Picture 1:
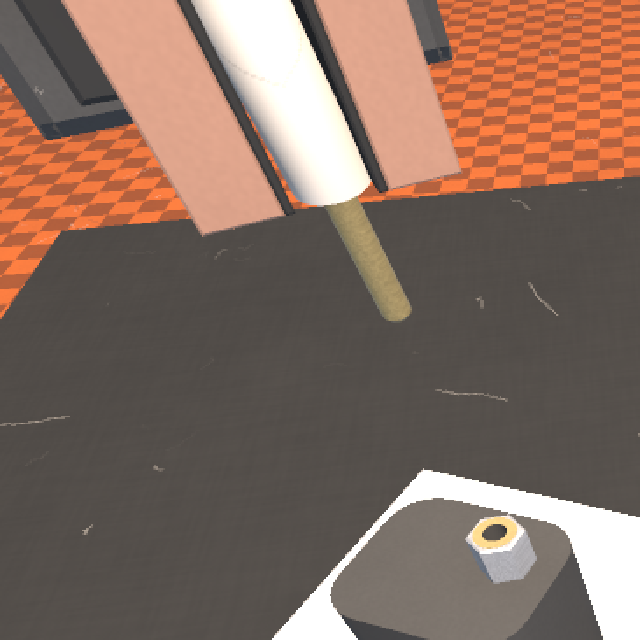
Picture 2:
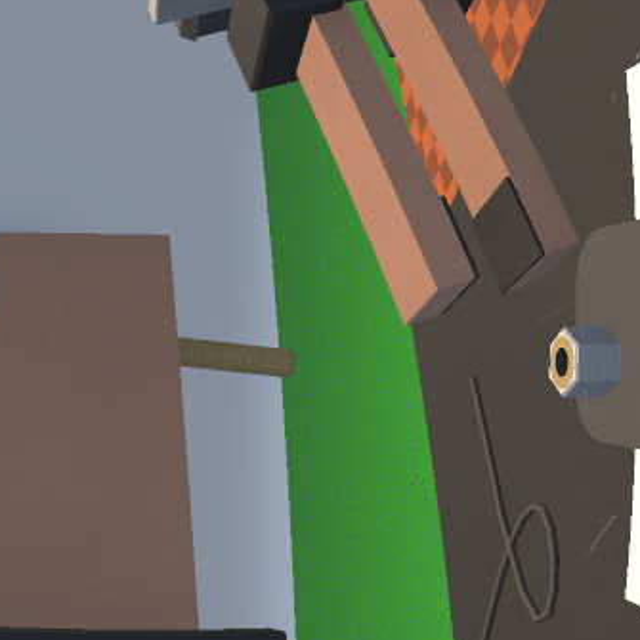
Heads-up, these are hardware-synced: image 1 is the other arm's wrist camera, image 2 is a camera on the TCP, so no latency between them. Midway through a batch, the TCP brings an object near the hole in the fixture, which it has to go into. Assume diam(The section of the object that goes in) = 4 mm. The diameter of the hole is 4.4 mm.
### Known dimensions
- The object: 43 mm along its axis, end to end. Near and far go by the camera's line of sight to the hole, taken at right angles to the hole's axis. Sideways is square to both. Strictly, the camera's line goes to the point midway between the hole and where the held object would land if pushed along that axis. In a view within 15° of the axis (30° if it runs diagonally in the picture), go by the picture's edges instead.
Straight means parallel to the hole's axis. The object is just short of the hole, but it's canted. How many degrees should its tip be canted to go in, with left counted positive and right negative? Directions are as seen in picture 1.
+3°
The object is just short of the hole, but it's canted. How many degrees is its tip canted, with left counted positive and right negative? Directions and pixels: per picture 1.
-3°
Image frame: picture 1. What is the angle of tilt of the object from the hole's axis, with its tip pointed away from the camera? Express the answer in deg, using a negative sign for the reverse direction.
5
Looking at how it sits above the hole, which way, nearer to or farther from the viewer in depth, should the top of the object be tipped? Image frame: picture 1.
Away from the viewer
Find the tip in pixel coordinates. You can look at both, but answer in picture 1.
(398, 315)
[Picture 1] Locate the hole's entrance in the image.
(494, 532)
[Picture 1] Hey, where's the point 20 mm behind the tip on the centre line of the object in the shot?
(323, 166)
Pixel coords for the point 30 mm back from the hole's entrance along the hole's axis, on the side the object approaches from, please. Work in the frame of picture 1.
(431, 388)
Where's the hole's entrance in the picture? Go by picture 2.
(561, 362)
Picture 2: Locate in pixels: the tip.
(294, 364)
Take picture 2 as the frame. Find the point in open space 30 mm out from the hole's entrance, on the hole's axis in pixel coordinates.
(374, 364)
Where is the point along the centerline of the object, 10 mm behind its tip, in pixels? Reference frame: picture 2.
(223, 356)
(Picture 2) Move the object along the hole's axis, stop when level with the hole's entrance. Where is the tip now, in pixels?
(562, 361)
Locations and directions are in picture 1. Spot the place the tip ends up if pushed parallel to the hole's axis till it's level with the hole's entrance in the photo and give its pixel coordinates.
(494, 532)
